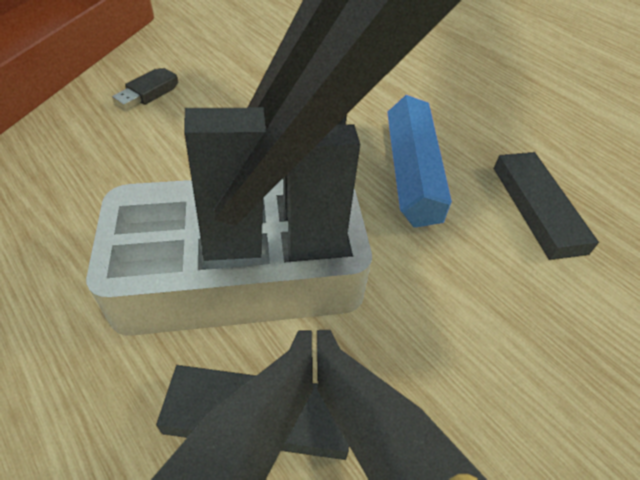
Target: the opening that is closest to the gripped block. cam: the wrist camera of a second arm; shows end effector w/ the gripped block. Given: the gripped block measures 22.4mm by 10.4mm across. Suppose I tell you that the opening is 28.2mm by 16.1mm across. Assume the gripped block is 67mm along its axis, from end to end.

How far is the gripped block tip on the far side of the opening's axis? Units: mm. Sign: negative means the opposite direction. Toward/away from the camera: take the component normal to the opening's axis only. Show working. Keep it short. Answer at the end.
Tip at (232, 248), opening at (233, 251)
Gap along the axis ≈ 1.3 mm
Pushed straight in, it lands at (232, 250)
Its miss has a component of 0.9 px further from the camera
Scale that way ≈ 1.96 px/mm
Offset = 0.9 / 1.96 = 0.5 mm
Answer: 0.5
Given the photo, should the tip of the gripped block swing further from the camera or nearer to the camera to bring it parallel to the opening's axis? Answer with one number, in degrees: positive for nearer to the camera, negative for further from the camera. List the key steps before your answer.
Tip at (232, 248)
50 mm back along its center line: (227, 161)
If it were straight, that would be at (217, 152)
The difference has a component of 10.1 px nearer to the camera
At about 2.09 px/mm, that's 10.1 / 2.09 = 4.8 mm
Its top leans asin(4.8 / 50) = 6° that way, so its tip points further from the camera
Answer: 6
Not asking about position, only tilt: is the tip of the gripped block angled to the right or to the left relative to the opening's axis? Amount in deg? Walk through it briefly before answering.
Tip at (232, 248)
50 mm back along its center line: (227, 161)
If it were straight, that would be at (217, 152)
The difference has a component of 8.1 px to the right
At about 3.21 px/mm, that's 8.1 / 3.21 = 2.5 mm
Its top leans asin(2.5 / 50) = 3° that way, so its tip points to the left
Answer: Left, 3 degrees
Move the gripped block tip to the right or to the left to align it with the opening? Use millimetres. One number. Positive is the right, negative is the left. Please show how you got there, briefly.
Tip at (232, 248), opening at (233, 251)
Gap along the axis ≈ 1.3 mm
Pushed straight in, it lands at (232, 250)
Its miss has a component of 0.7 px to the left
Scale that way ≈ 2.54 px/mm
Offset = 0.7 / 2.54 = 0.3 mm
Answer: 0.3
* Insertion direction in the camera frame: [-0.05, 0.65, 0.76]
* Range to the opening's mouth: 19.4 cm
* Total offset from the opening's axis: 0.5 mm
